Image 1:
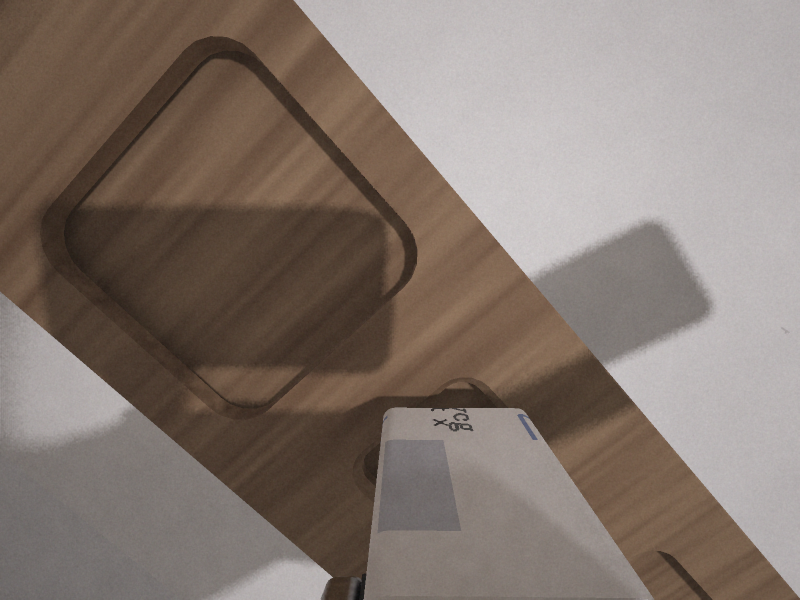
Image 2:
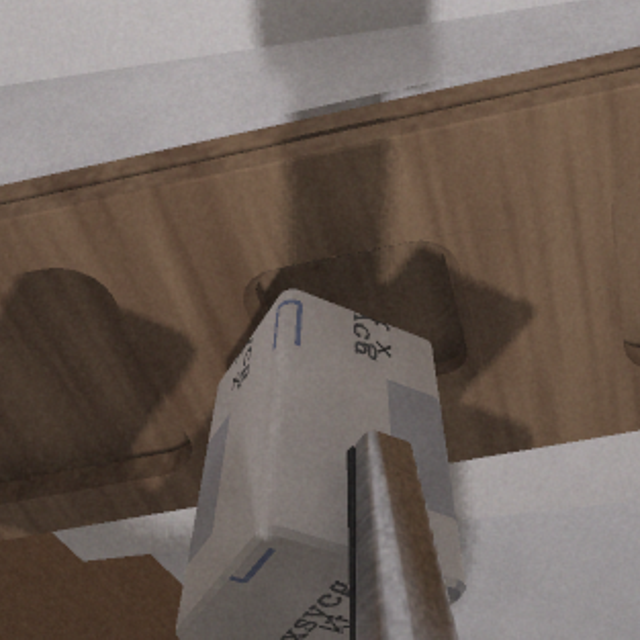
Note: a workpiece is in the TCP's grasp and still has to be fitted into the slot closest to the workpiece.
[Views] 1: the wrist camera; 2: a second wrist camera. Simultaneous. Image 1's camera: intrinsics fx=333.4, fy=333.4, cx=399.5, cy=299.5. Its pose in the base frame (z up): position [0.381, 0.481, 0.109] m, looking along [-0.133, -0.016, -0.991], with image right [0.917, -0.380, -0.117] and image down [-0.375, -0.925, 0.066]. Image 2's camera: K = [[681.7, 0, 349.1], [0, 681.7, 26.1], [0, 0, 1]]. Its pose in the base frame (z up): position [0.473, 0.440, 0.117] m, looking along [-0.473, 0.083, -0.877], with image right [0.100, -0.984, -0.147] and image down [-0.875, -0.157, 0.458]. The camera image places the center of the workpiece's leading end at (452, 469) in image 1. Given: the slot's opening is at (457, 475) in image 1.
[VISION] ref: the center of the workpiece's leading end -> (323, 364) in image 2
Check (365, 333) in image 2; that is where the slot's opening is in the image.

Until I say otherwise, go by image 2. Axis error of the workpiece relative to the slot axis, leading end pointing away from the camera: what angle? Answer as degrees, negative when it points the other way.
-0.4
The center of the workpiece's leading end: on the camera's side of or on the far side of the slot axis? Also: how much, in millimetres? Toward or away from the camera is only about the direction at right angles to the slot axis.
Camera's side, 1 mm
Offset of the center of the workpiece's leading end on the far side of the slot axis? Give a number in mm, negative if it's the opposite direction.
-1
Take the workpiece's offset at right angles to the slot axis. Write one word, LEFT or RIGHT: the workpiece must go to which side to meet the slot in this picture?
RIGHT
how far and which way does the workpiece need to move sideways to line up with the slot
7 mm right
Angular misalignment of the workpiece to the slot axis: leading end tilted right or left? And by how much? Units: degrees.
Right, 0.4°
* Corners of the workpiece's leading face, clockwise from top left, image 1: (386, 409), (523, 409), (514, 525), (387, 524)
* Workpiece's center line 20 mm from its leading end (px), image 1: (473, 568)
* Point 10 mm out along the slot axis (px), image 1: (466, 512)
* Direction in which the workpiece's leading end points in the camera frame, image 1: [0.01, -0.19, 0.98]
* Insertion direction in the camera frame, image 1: [0.00, -0.19, 0.98]
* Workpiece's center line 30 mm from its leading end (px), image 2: (318, 572)
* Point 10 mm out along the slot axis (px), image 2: (368, 384)
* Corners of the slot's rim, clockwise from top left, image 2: (247, 283), (441, 244), (473, 378), (299, 410)
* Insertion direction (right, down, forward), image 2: [-0.02, -0.43, 0.90]
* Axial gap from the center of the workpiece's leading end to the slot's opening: 7 mm
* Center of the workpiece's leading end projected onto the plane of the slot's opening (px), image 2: (323, 328)
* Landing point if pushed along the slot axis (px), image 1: (447, 447)
